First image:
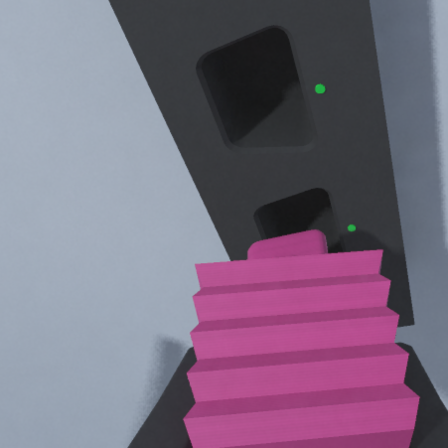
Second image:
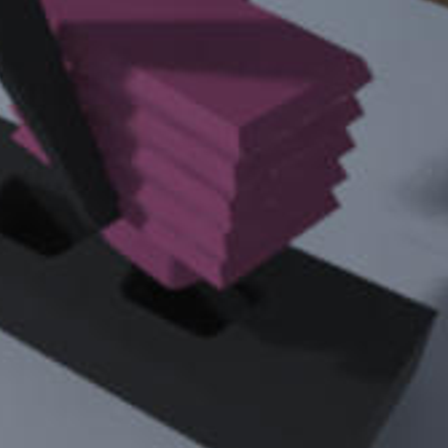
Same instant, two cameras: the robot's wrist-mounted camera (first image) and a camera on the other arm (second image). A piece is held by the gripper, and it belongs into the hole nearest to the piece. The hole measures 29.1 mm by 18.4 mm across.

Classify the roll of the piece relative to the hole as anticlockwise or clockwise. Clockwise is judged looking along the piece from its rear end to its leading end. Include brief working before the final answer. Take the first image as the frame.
Across its leading end, its midline runs from (252, 272) to (322, 267)
Matched to the hole, that would run from (253, 276) to (322, 263)
So it's rolled about 11° clockwise
Answer: clockwise

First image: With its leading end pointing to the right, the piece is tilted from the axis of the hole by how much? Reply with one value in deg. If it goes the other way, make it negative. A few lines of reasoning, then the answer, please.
Leading end at (287, 270)
30 mm back along its center line: (297, 391)
If it were straight, that would be at (289, 391)
The difference has a component of 8.2 px to the right
At about 5.14 px/mm, that's 8.2 / 5.14 = 1.6 mm
Its rear end leans asin(1.6 / 30) = 3° that way, so its leading end points to the left
Answer: -3

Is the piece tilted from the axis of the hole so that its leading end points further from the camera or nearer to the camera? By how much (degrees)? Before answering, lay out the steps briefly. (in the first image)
Leading end at (287, 270)
30 mm back along its center line: (297, 391)
If it were straight, that would be at (289, 391)
The difference has a component of 1.1 px further from the camera
At about 2.53 px/mm, that's 1.1 / 2.53 = 0.4 mm
Its rear end leans asin(0.4 / 30) = 1° that way, so its leading end points nearer to the camera
Answer: nearer, 1 degree

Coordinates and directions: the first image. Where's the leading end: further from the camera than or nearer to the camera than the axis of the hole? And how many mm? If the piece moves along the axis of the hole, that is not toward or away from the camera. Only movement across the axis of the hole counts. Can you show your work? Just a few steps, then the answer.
The first image: leading end at (287, 270), hole at (301, 235)
The second image: leading end at (165, 245), hole at (186, 289)
Let g be the gap along the axis, d the offset away from the first image's camera, and s the offset to the right in the first image
s ≈ -3.6 mm
In the first image it looks 7.8 mm out along the axis: 0.74 g + 0.67 d + 0.01 s = 7.8
In the second image it looks 8.9 mm out along the axis: 0.68 g - 0.5 d + 0.53 s = 8.9
Solving: g = 13.5 mm, d = -3.2 mm
Answer: nearer, 3.2 mm
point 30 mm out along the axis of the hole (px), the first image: (305, 338)
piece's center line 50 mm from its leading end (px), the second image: (181, 24)
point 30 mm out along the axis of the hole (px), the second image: (190, 183)
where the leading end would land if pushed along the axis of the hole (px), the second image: (165, 290)
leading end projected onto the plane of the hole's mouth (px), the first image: (287, 228)

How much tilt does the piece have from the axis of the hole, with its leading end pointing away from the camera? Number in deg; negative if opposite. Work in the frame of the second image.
-2

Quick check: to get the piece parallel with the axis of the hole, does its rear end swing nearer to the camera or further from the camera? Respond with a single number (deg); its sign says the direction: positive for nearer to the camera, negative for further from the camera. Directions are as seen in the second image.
2
